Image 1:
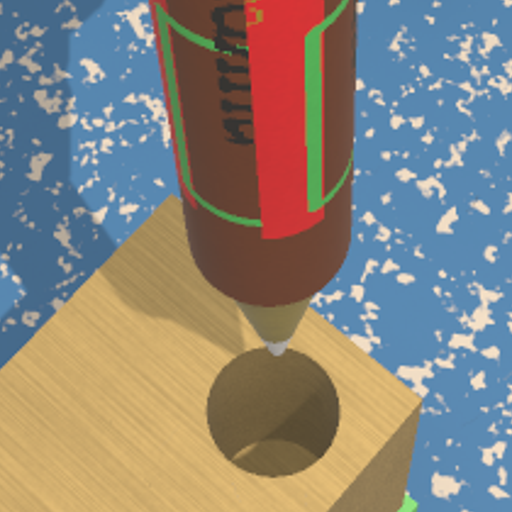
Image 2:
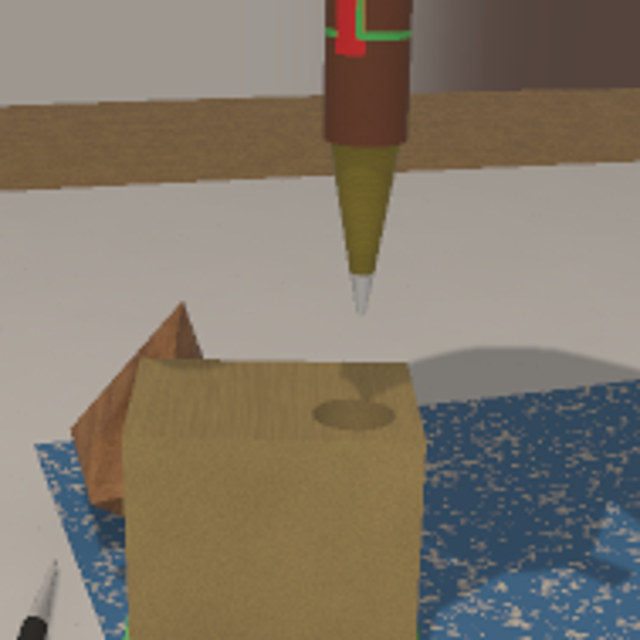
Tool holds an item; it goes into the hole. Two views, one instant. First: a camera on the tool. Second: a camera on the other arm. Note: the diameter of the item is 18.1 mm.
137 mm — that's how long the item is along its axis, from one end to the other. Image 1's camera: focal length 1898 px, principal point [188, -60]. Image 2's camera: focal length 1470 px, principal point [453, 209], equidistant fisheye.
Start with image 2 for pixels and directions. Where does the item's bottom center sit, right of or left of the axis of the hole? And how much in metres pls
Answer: right, 0.001 m

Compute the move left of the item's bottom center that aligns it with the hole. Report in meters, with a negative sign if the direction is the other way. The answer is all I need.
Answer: 0.001
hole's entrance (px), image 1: [273, 410]
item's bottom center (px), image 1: [277, 348]
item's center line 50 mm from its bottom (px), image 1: [266, 188]
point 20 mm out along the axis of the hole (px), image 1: [272, 361]
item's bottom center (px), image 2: [361, 314]
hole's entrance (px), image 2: [353, 414]
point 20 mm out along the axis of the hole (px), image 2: [356, 330]
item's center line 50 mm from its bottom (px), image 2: [366, 88]
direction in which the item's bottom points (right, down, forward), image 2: [-0.04, 0.97, 0.25]
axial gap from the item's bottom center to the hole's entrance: 0.024 m
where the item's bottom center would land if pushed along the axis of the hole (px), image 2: [357, 414]
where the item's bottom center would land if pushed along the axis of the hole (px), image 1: [278, 407]
